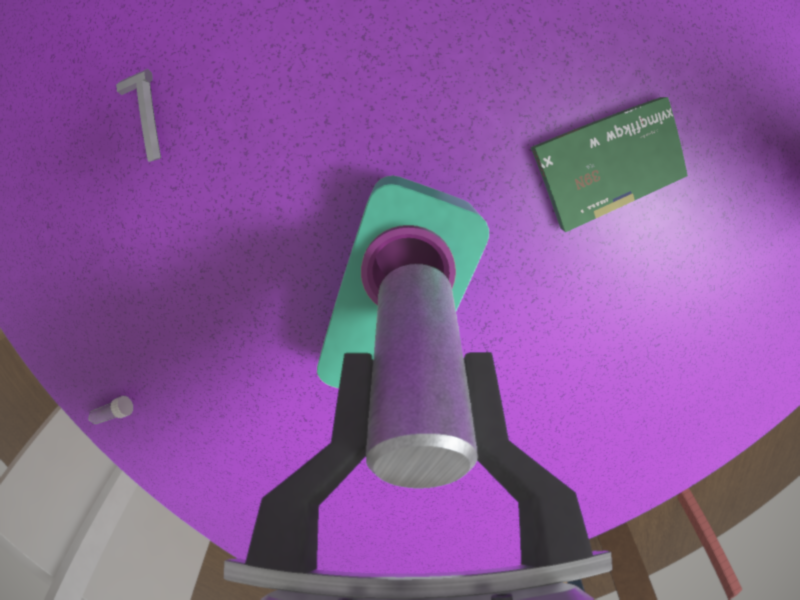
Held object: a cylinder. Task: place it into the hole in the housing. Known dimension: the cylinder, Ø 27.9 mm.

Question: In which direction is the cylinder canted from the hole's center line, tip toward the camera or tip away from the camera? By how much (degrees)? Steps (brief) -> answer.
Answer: Tip at (415, 292)
50 mm back along its center line: (419, 397)
If it were straight, that would be at (422, 371)
The difference has a component of 27.7 px away from the camera
At about 2.79 px/mm, that's 27.7 / 2.79 = 9.9 mm
Its tail end leans asin(9.9 / 50) = 11° that way, so its tip points toward the camera
Answer: 11° toward
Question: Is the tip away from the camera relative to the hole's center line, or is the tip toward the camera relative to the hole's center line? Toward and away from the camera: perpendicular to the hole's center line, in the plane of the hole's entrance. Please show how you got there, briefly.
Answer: Tip at (415, 292), hole at (408, 274)
Gap along the axis ≈ 4.9 mm
Pushed straight in, it lands at (414, 286)
Its miss has a component of 13.4 px away from the camera
Scale that way ≈ 2.35 px/mm
Offset = 13.4 / 2.35 = 5.7 mm
Answer: Away
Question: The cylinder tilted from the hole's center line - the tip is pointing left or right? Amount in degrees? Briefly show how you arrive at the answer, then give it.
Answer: Tip at (415, 292)
50 mm back along its center line: (419, 397)
If it were straight, that would be at (422, 371)
The difference has a component of 4.1 px left
At about 3.63 px/mm, that's 4.1 / 3.63 = 1.1 mm
Its tail end leans asin(1.1 / 50) = 1° that way, so its tip points right
Answer: 1° right
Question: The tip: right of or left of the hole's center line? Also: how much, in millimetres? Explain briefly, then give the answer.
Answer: Tip at (415, 292), hole at (408, 274)
Gap along the axis ≈ 4.9 mm
Pushed straight in, it lands at (414, 286)
Its miss has a component of 5.6 px right
Scale that way ≈ 2.55 px/mm
Offset = 5.6 / 2.55 = 2.2 mm
Answer: 2.2 mm right
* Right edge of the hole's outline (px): (444, 271)
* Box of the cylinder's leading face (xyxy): [384, 266, 446, 316]
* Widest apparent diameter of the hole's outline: 72 px
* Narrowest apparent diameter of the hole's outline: 67 px
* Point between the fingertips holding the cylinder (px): (418, 361)
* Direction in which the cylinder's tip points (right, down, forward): [0.01, -0.61, 0.79]
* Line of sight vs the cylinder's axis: 36°
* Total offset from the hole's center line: 6.1 mm
